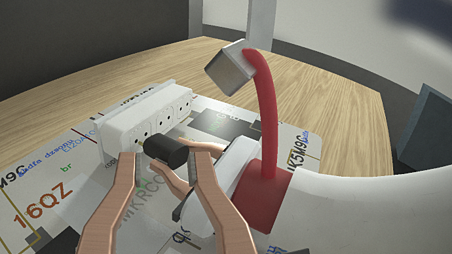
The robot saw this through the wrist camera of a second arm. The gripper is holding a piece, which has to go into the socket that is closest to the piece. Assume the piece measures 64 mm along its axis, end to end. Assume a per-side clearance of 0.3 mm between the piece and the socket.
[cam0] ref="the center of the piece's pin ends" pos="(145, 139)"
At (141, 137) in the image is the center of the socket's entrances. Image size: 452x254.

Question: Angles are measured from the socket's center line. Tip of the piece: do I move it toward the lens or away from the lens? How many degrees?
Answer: Toward the lens, 17.0°

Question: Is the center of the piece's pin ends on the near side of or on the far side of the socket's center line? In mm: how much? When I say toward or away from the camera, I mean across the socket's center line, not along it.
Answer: Can't tell exactly from this view: probably between 8 mm to the near side and 3 mm to the far side. I'd look again from closer, or from another side.
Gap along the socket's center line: 7 mm
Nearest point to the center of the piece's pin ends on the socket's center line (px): (145, 139)
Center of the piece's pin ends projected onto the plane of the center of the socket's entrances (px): (141, 137)
